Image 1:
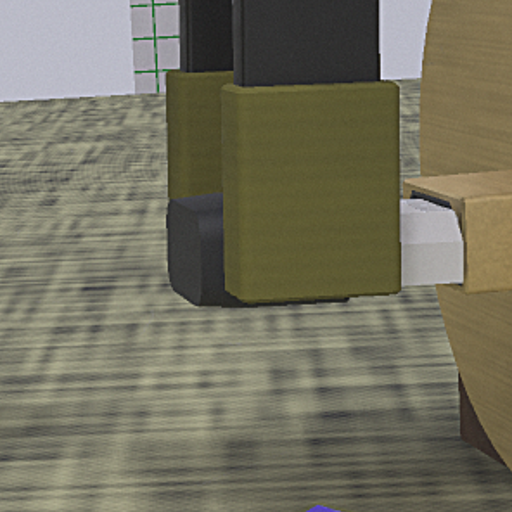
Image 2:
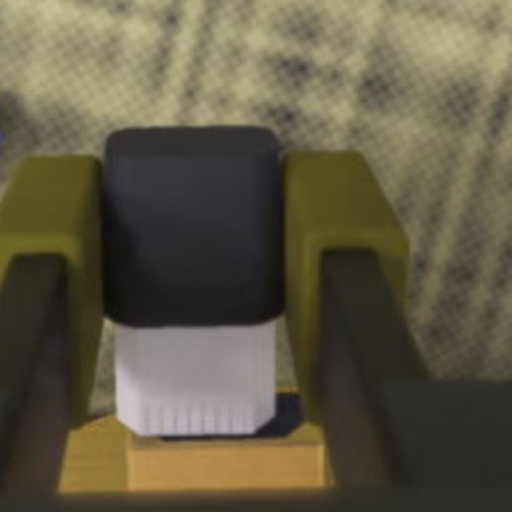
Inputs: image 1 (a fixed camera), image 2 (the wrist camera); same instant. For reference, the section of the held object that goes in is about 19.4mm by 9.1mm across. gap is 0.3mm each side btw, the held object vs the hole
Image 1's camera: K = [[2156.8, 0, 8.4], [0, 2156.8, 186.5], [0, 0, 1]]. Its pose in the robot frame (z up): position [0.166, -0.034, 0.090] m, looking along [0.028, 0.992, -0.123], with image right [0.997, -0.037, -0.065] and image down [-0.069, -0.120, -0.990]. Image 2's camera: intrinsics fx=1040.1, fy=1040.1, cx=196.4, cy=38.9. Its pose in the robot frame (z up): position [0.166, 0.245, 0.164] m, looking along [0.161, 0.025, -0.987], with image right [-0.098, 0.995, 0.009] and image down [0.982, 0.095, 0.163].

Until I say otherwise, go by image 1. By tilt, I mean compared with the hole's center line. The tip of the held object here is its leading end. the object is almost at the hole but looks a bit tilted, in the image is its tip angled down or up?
its tip is angled down.

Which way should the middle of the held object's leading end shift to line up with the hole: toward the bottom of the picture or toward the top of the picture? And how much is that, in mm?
0.5 mm up

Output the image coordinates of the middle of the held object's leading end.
(438, 238)

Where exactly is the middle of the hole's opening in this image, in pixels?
(432, 235)

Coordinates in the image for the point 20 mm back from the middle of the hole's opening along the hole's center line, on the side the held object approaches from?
(291, 248)

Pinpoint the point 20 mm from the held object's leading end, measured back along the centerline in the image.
(295, 245)

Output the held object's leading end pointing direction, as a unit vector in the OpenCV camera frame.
[0.99, -0.05, 0.14]

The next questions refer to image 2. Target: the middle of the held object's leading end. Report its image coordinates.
(195, 414)

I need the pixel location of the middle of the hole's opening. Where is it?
(223, 416)

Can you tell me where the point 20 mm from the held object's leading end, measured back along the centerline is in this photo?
(193, 263)

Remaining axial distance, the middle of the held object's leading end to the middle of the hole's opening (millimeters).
0.4 mm

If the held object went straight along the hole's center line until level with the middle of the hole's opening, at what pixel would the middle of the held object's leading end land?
(195, 417)

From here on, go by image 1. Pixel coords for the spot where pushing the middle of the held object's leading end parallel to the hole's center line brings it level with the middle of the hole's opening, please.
(441, 237)

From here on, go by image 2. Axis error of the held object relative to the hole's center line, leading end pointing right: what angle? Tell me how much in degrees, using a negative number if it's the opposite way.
-1
